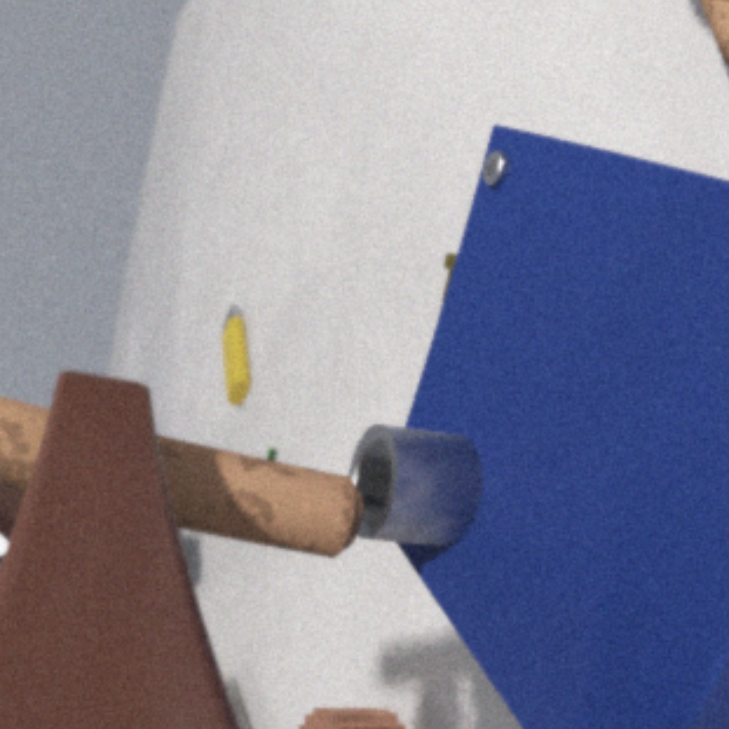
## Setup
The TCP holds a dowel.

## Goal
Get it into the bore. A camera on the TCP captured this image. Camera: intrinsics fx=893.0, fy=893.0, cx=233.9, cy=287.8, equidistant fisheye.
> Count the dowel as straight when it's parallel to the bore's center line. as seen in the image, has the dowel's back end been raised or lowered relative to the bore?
it's been raised.

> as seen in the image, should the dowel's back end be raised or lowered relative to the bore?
it should be lowered.

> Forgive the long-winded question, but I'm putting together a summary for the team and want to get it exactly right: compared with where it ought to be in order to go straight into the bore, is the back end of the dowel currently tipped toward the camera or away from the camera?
Away

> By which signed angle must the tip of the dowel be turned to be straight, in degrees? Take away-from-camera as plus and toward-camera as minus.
+5°

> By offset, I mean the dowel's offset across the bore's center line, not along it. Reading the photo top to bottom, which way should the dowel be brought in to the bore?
Toward the top

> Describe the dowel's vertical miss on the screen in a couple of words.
Too far down

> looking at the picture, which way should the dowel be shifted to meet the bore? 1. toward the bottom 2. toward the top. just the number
2
